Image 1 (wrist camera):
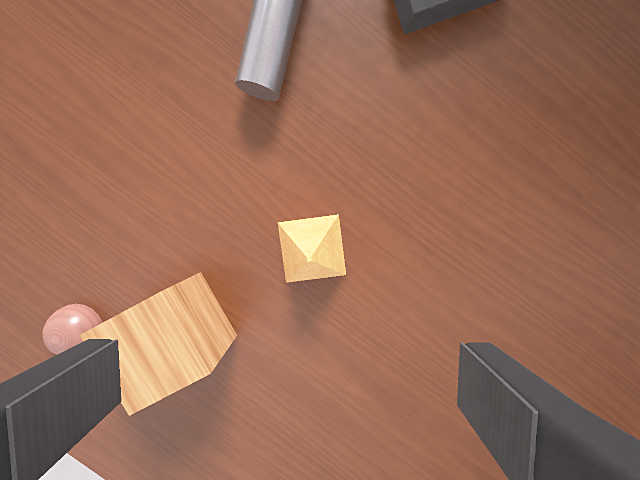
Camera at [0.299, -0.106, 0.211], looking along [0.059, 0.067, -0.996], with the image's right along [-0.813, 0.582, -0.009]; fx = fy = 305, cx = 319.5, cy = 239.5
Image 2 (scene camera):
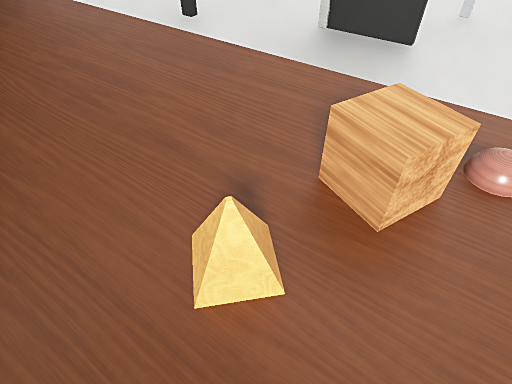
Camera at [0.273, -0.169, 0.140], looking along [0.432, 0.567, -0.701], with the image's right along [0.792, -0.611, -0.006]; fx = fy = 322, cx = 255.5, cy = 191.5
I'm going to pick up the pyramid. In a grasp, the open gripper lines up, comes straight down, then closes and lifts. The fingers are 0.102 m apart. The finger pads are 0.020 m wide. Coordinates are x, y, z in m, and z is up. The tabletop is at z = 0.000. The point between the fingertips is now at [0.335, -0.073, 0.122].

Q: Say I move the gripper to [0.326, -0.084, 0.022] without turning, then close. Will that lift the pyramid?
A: Yes

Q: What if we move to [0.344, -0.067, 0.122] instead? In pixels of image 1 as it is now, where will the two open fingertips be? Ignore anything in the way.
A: [110, 401] and [445, 405]
